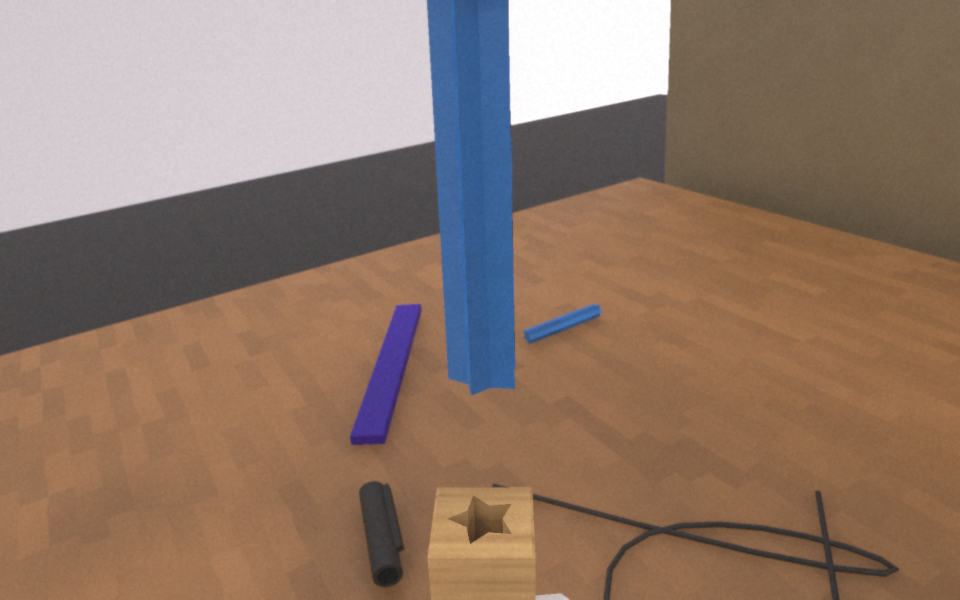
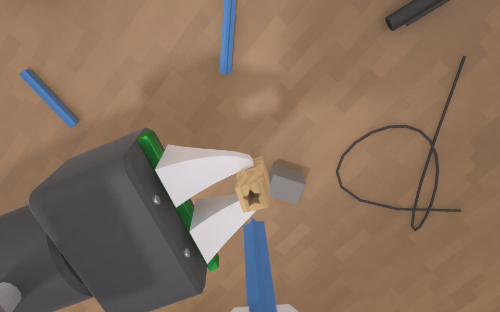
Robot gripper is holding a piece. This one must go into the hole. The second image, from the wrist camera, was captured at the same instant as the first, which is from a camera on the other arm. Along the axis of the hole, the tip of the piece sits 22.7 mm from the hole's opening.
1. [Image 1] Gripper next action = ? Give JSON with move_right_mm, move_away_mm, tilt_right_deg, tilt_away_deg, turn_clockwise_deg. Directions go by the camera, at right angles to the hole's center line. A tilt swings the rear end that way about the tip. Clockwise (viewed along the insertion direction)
{"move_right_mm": -1.1, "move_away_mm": -1.0, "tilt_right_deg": 0, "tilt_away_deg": -5, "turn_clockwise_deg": -1}
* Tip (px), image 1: (485, 378)
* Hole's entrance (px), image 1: (482, 518)
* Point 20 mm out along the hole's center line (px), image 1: (477, 400)
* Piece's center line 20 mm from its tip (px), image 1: (479, 229)
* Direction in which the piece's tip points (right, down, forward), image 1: [0.03, 0.93, 0.36]
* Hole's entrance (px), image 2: (252, 198)
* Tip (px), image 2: (254, 226)
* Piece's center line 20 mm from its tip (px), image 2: (257, 255)
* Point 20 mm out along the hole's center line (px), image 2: (251, 221)
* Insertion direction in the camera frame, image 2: [0.03, -0.39, 0.92]
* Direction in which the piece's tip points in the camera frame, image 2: [-0.04, -0.37, 0.93]
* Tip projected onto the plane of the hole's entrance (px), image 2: (255, 199)
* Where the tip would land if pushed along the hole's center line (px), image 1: (490, 513)
